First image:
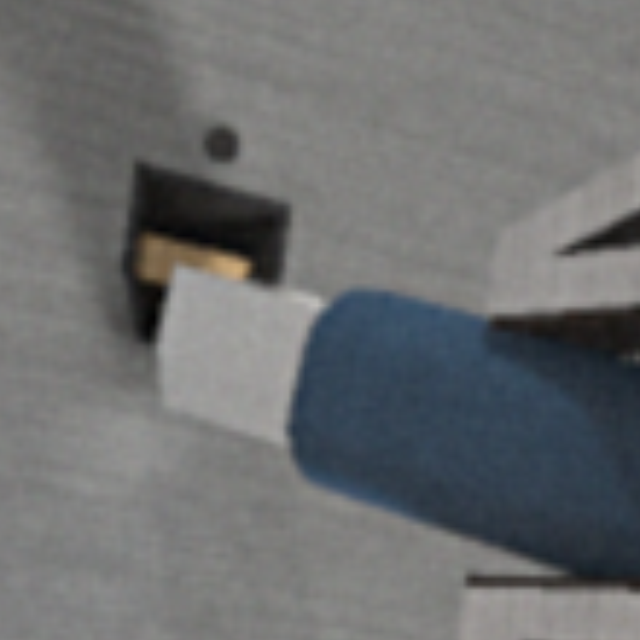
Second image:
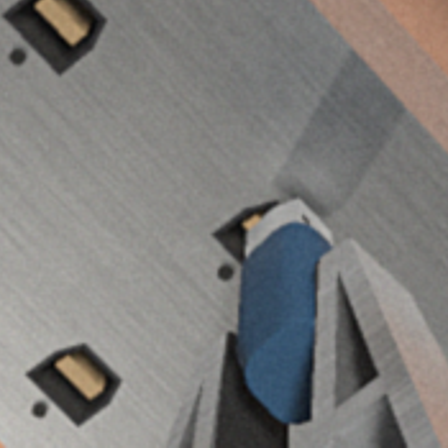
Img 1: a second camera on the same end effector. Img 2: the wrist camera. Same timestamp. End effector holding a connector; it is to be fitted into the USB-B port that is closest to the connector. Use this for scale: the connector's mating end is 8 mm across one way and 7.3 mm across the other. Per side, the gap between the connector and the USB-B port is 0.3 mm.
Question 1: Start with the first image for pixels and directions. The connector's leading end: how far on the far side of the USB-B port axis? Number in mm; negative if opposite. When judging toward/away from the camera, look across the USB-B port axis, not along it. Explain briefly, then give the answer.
The first image: leading end at (217,344), USB-B port at (204,269)
The second image: leading end at (292,234), USB-B port at (266,241)
Let g be the gap along the axis, d the offset away from the first image's camera, and s the offset downward in the first image
s ≈ 4.0 mm
In the first image it looks 0.3 mm out along the axis: 0.57 g + 0.82 d - 0.02 s = 0.3
In the second image it looks -1.3 mm out along the axis: 0.53 g - 0.37 d - 0.76 s = -1.3
Solving: g = 2.4 mm, d = -1.2 mm
Final answer: -1.2
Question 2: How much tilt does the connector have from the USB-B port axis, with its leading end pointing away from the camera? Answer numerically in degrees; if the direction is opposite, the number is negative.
-3
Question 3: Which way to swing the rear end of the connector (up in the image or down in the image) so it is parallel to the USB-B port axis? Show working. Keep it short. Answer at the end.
Leading end at (217,344)
30 mm back along its center line: (616,470)
If it were straight, that would be at (595,331)
The difference has a component of 141.7 px down in the image
At about 21.41 px/mm, that's 141.7 / 21.41 = 6.6 mm
Its rear end leans asin(6.6 / 30) = 13° that way, so its leading end points up in the image
Final answer: Up
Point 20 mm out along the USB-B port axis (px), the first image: (441,254)
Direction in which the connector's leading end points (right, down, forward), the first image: [-0.77, -0.27, 0.58]
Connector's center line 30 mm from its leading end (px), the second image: (296,340)
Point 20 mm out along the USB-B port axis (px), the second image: (249,342)
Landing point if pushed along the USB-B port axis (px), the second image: (294,223)
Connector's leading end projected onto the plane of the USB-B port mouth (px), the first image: (190,345)
